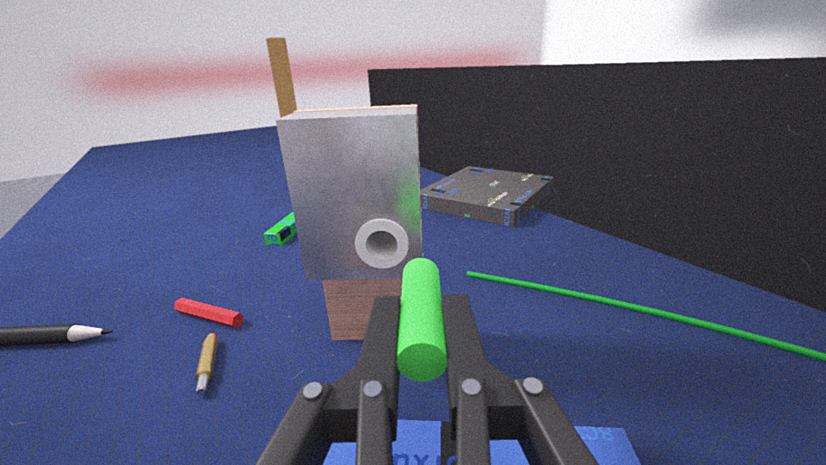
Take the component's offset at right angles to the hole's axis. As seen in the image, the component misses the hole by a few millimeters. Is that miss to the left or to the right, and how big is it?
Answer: To the right, 18.2 mm

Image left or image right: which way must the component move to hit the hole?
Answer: Image left
